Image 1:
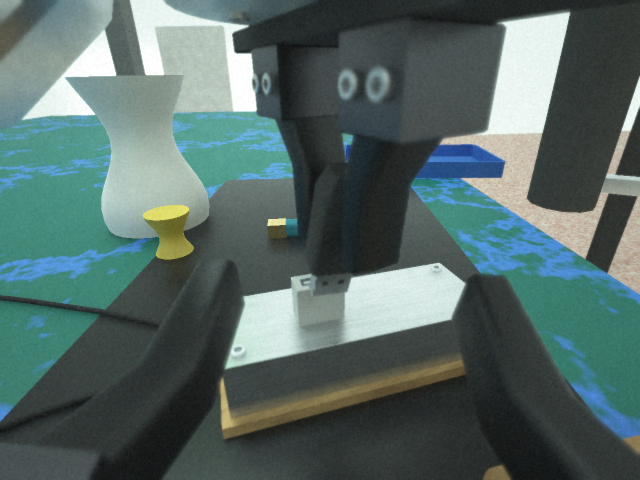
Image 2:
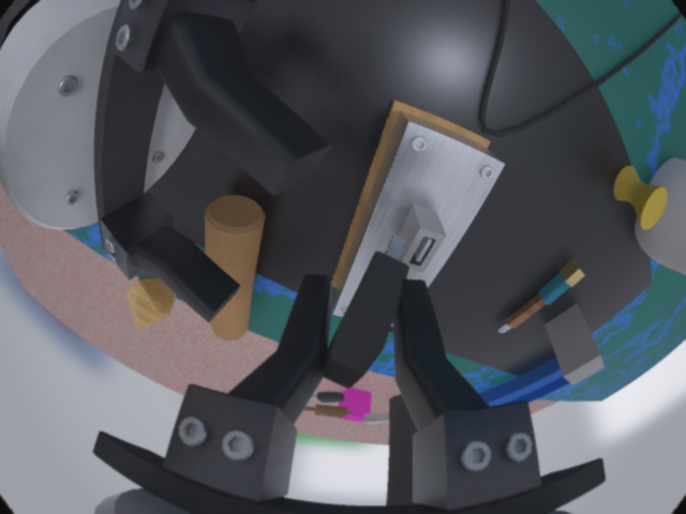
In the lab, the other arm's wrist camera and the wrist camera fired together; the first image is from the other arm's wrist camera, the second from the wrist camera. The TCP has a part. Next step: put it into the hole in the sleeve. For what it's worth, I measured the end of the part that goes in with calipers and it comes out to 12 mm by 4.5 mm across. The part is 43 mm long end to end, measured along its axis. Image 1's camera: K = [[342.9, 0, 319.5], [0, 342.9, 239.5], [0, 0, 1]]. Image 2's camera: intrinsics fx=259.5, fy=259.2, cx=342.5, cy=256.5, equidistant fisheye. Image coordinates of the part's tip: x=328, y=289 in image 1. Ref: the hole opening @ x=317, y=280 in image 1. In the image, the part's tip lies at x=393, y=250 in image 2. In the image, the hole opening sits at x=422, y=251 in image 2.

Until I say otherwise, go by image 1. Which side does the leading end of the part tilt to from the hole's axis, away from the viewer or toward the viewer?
Away
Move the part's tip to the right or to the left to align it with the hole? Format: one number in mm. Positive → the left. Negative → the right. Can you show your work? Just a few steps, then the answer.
Leading end at x=328, y=289, hole at x=317, y=280
Gap along the axis ≈ 2.4 mm
Pushed straight in, it lands at x=328, y=295
Its miss has a component of 10.4 px to the right
Scale that way ≈ 2.96 px/mm
Offset = 10.4 / 2.96 = 3.5 mm
Answer: 3.5
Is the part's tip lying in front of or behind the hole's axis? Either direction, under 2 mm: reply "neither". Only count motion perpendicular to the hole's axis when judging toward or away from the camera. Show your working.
Image 1: leading end at x=328, y=289, hole at x=317, y=280
Image 2: leading end at x=393, y=250, hole at x=422, y=251
Let g be the gap along the axis, d the offset away from image 1's camera, and s the offset to the right in image 1
s ≈ 3.5 mm
In image 1 it looks -3.1 mm out along the axis: 0.85 g + 0.53 d - 0.01 s = -3.1
In image 2 it looks -8.7 mm across the axis (right is positive): 0.62 d - 0.79 s = -8.7
Solving: g = 2.4 mm, d = -9.6 mm
Answer: In front
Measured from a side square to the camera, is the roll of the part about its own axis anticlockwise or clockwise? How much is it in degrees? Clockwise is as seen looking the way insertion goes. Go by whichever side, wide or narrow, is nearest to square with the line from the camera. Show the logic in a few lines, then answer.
Across its leading end, its midline runs from x=310, y=291 to x=345, y=287
Square to the camera, that would run from x=310, y=284 to x=346, y=293
So it's rolled about 27° anticlockwise
Answer: Anticlockwise, 27°
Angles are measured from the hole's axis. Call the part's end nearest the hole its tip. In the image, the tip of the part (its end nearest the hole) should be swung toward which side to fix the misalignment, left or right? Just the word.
right
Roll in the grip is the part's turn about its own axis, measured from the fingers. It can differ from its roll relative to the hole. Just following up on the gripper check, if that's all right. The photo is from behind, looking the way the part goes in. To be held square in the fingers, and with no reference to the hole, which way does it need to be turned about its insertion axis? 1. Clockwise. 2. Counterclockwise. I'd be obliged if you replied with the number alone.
2
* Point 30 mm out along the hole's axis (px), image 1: x=315, y=198
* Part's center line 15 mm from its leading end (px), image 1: x=336, y=255
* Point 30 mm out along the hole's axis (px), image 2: x=437, y=329
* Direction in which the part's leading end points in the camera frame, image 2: [0.38, -0.62, 0.69]
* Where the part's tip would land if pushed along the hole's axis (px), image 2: x=392, y=245
